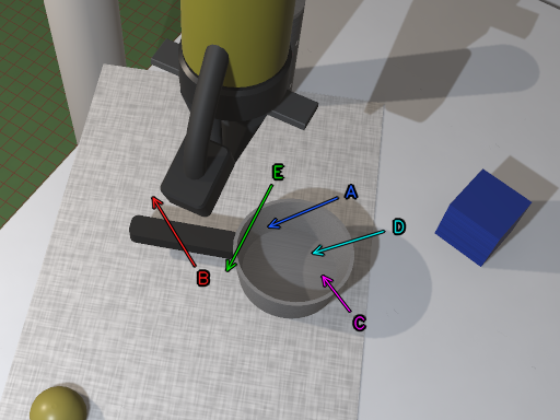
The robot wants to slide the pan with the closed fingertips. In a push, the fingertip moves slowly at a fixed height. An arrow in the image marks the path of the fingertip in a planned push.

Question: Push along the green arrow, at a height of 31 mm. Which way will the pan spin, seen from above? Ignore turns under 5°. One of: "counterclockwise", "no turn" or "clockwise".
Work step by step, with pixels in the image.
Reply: The push goes from [271, 185] to [227, 270].
In the image, it goes mostly down.
The center of mass is at [281, 262]. Projected to the push's height, it's at [283, 255].
The push's line passes left of the center of mass.
Pushing down, left of the center of mass, turns it counterclockwise.
Answer: counterclockwise
